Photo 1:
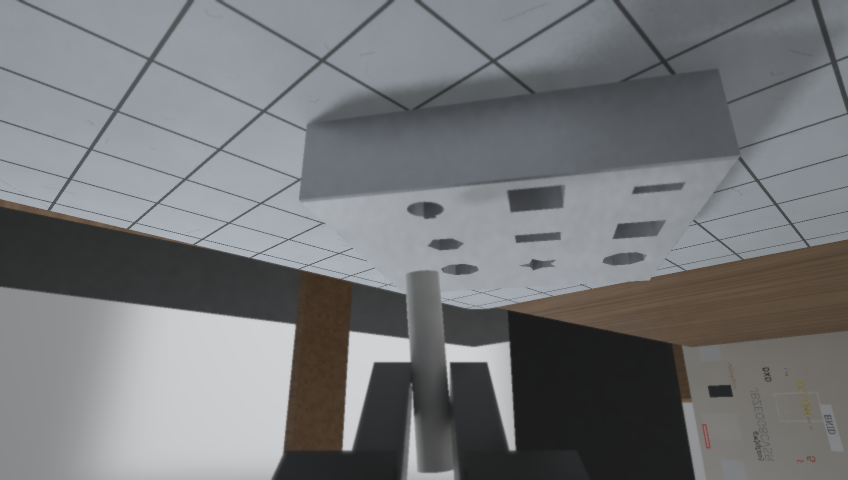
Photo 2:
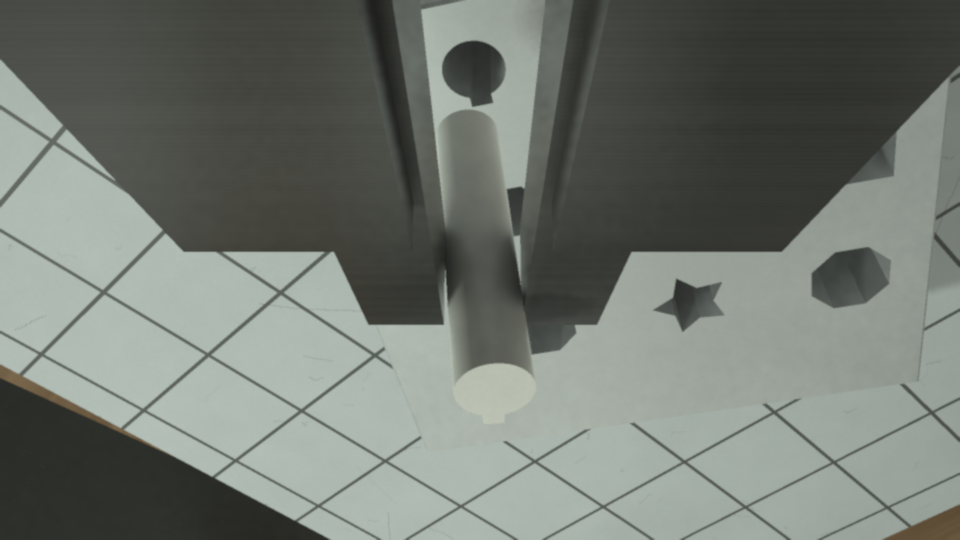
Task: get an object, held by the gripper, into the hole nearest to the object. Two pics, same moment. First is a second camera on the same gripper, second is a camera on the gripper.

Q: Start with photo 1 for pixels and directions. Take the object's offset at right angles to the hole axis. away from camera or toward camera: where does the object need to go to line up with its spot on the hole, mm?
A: toward camera, 1 mm
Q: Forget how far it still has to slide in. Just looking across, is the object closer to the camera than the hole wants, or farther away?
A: farther away
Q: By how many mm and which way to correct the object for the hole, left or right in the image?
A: 1 mm right
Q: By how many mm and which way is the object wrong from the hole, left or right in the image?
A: 1 mm left
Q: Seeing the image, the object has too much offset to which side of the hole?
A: The left
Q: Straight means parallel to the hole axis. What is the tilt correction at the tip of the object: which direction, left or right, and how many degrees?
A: Right, 4°
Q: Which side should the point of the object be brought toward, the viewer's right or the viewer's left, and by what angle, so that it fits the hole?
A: The viewer's right, 4°
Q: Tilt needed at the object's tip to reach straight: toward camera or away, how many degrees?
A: Away, 4°
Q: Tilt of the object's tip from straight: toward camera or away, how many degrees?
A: Toward, 4°
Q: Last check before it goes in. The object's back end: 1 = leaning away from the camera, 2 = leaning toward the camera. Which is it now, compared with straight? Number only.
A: 1
